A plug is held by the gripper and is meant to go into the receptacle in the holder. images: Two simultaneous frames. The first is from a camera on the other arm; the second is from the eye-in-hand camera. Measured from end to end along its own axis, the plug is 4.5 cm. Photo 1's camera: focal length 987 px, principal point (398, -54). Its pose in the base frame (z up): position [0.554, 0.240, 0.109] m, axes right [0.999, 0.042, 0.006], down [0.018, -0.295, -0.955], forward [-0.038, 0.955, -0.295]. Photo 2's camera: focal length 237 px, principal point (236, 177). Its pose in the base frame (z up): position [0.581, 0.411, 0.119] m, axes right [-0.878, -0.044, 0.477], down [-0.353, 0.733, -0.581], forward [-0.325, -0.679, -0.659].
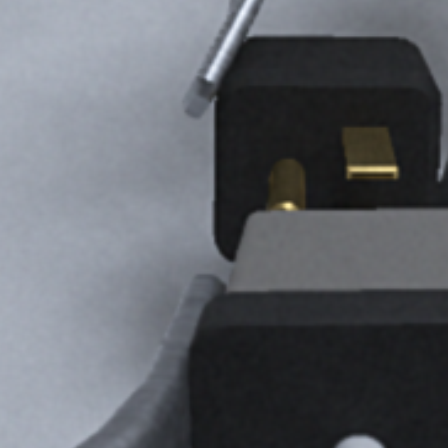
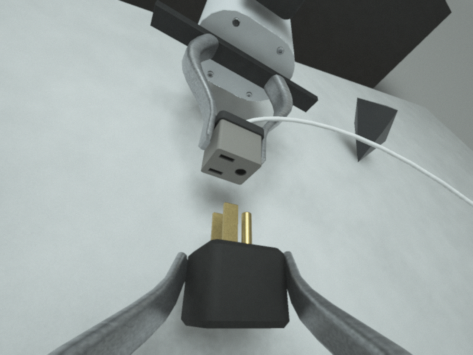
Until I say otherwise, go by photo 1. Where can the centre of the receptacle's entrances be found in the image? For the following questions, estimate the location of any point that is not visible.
(363, 306)

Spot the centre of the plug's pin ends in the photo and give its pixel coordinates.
(330, 222)

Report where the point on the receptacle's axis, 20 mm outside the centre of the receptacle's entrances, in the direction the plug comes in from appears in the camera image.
(365, 223)

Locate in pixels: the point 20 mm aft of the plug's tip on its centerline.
(328, 168)

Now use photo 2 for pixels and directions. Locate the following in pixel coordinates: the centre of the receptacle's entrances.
(230, 168)

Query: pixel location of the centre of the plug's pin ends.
(235, 210)

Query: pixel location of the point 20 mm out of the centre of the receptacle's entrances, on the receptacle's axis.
(227, 204)

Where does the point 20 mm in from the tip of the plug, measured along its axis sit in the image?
(234, 256)

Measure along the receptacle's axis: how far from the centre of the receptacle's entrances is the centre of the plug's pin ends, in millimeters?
22 mm

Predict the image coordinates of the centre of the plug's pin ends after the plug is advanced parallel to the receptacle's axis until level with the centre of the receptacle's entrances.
(237, 171)

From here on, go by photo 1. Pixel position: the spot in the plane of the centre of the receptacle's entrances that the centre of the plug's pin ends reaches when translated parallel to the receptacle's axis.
(321, 312)

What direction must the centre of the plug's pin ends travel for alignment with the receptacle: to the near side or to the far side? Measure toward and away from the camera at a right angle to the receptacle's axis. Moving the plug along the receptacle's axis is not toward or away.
near side

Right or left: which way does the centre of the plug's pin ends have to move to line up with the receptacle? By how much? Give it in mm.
4 mm right

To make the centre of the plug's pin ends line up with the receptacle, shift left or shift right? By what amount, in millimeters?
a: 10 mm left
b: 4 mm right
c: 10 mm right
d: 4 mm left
b

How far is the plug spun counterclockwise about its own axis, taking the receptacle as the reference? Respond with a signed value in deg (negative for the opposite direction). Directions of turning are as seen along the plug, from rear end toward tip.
2

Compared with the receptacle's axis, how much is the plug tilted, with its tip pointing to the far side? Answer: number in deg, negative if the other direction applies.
-3

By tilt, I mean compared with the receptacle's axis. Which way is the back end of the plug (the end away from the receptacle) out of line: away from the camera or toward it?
Away from the camera

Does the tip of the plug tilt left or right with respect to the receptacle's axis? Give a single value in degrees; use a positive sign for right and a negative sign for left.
4
